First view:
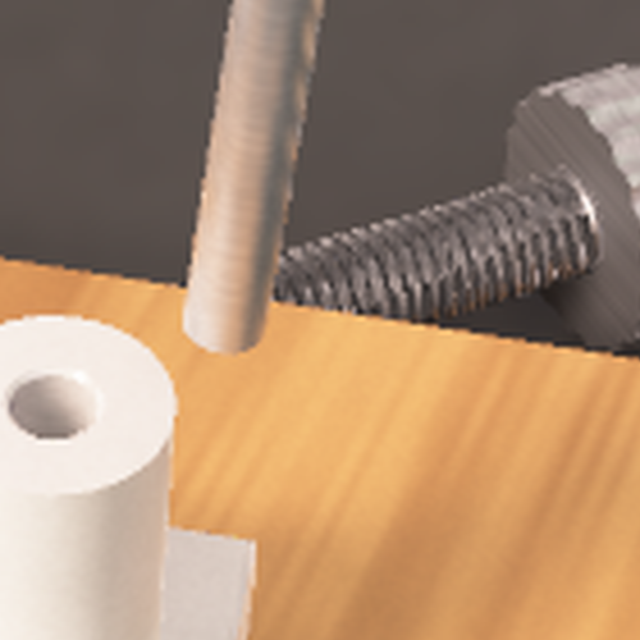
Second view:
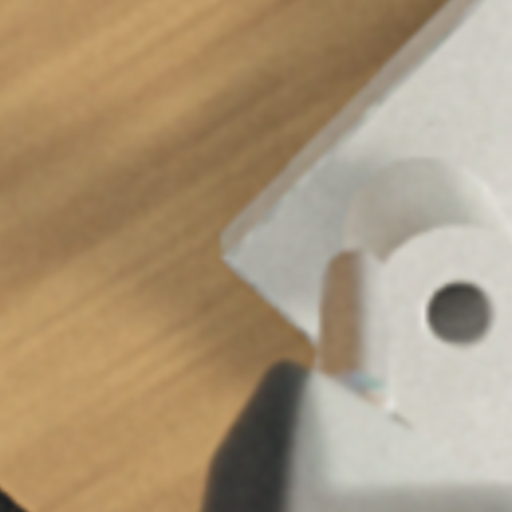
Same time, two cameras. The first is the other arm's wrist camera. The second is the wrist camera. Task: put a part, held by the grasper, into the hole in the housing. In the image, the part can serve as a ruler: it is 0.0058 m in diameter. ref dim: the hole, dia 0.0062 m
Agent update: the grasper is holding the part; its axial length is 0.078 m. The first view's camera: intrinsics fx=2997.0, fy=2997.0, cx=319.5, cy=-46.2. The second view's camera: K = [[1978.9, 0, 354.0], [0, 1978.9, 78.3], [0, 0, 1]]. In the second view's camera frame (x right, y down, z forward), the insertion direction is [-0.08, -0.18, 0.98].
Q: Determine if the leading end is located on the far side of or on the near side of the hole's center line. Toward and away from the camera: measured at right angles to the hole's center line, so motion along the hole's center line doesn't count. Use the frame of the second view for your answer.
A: near side
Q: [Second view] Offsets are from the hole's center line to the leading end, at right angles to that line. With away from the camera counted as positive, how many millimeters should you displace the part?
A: 9 mm
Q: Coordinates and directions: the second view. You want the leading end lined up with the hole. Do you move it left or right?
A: right
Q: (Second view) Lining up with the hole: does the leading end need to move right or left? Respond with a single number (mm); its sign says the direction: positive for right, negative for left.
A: 8
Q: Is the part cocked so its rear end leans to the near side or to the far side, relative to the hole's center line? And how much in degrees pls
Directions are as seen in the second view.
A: near side, 2 degrees
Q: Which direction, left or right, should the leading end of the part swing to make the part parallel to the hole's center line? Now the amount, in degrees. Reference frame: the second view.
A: left, 4 degrees
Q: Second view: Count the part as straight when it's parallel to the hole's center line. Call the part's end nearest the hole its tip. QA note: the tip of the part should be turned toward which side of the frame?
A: Left
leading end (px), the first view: (222, 330)
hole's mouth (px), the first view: (53, 402)
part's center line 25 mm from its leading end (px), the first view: (270, 46)
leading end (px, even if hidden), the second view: (354, 279)
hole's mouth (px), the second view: (458, 314)
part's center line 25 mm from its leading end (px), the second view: (353, 368)
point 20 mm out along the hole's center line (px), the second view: (489, 385)
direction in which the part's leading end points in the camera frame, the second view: [0.00, -0.18, 0.98]
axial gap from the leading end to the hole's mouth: 6 mm
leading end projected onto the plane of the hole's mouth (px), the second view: (348, 260)
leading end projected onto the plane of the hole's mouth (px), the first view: (217, 394)
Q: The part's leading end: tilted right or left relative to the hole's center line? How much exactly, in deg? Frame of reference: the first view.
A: left, 4 degrees
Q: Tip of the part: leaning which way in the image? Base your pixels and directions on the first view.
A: Left
